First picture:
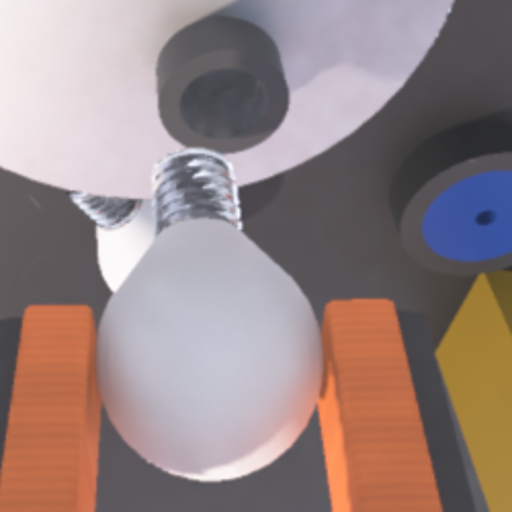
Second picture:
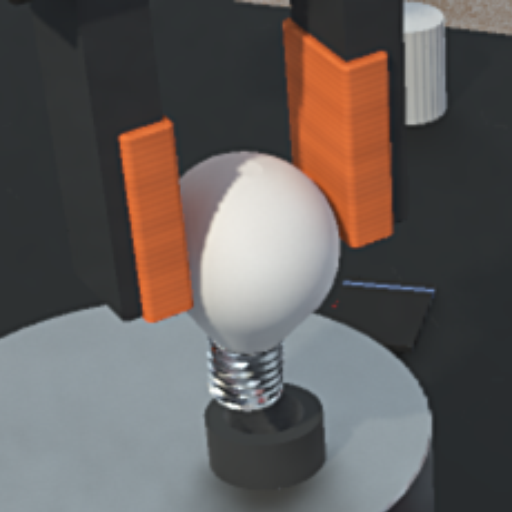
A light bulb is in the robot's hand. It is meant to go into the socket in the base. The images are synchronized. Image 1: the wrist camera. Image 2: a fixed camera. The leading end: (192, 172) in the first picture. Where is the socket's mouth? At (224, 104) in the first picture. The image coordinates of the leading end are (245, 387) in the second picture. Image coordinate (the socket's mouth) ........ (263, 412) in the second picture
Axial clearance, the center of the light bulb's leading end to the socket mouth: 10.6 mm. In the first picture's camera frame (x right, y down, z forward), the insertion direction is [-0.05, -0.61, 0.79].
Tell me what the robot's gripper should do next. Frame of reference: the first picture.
Swing the light bulb's tail end 10° to the near side, pivoting on its leading end. Shift the light bulb 6.7 mm right and 4.9 mm to the near side. Then push it straight in.
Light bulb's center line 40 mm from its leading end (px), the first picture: (213, 409)
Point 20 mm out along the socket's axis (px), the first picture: (236, 184)
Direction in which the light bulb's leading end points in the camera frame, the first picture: [-0.06, -0.74, 0.67]
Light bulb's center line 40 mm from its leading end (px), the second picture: (248, 209)
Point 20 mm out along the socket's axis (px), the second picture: (255, 321)
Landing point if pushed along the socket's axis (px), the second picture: (250, 435)
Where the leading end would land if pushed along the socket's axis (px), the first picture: (188, 131)
